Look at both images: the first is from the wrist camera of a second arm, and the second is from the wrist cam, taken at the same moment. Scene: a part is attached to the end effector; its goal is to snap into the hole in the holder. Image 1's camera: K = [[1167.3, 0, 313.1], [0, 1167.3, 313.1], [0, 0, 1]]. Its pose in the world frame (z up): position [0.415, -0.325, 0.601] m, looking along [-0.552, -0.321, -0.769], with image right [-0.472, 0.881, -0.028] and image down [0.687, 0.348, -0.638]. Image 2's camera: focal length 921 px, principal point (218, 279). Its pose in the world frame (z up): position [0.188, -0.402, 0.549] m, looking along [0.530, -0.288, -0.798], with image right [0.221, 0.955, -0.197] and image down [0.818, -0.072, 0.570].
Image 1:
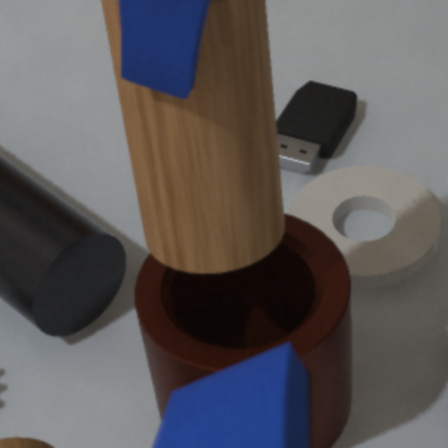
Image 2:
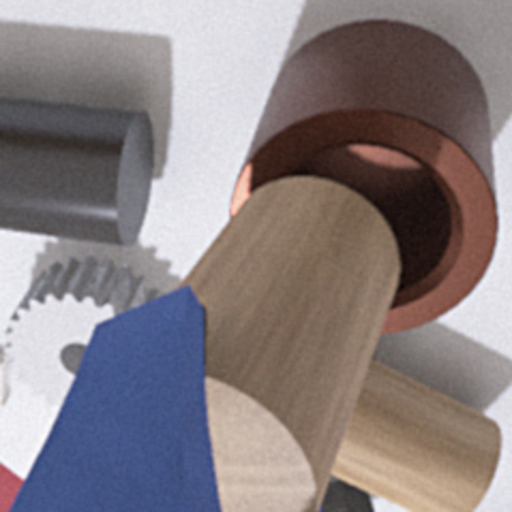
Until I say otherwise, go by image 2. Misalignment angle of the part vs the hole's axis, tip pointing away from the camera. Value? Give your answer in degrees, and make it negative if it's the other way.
6

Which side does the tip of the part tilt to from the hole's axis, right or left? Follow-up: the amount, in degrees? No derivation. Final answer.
8° right

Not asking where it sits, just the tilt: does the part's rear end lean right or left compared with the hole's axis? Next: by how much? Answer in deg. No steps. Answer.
8° left

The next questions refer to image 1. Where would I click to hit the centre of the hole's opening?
(242, 284)

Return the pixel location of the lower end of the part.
(215, 229)

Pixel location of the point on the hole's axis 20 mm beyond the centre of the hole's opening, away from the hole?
(235, 221)

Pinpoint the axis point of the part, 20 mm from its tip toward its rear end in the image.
(204, 151)

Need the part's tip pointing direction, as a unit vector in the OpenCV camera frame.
[0.05, 0.76, 0.65]

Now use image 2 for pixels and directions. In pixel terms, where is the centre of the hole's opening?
(359, 231)

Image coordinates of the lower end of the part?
(309, 260)

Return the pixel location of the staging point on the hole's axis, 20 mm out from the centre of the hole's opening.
(350, 296)

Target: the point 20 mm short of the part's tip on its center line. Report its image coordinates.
(278, 317)

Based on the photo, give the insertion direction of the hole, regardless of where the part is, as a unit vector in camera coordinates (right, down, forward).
[0.20, -0.57, 0.80]

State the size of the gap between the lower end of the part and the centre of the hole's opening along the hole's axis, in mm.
11.9

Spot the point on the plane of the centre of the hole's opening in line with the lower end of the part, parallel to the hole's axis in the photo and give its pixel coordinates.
(317, 223)

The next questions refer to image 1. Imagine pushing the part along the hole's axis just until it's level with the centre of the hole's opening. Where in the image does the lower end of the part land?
(219, 266)

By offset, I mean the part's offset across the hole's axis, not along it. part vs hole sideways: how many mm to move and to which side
4.5 mm, right

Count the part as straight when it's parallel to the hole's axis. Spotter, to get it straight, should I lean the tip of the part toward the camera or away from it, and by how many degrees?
Away from the camera, 10°

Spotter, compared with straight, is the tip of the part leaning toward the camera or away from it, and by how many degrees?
Toward the camera, 10°
